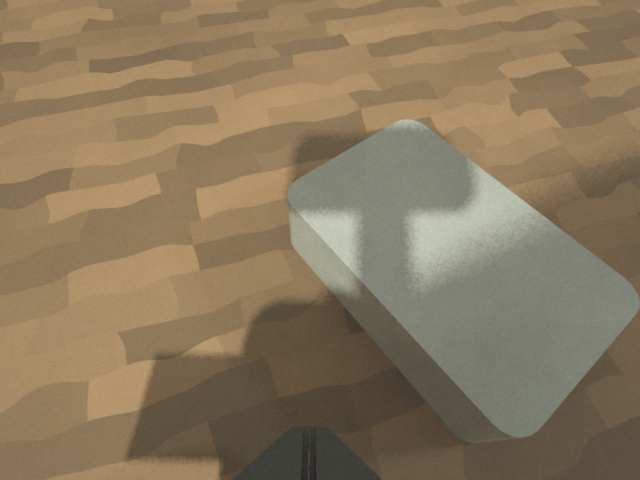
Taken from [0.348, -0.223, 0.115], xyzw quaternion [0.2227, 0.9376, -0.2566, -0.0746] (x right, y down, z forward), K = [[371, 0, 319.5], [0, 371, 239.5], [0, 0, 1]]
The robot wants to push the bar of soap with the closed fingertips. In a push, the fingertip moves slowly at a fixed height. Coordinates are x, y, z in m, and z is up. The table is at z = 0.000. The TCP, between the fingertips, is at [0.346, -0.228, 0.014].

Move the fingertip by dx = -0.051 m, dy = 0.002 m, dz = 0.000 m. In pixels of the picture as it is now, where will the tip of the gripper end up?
[481, 348]

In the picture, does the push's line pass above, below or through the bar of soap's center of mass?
Below it

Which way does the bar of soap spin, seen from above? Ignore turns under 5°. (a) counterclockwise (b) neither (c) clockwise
a

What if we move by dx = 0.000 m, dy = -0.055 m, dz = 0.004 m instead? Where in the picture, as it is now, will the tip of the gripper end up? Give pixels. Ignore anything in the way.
[227, 250]
